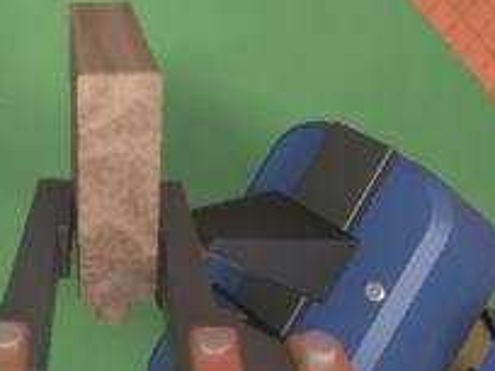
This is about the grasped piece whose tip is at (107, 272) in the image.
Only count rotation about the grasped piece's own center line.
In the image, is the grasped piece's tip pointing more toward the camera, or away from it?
away
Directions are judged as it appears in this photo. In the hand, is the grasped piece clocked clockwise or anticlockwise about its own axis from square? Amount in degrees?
anticlockwise, 5 deg
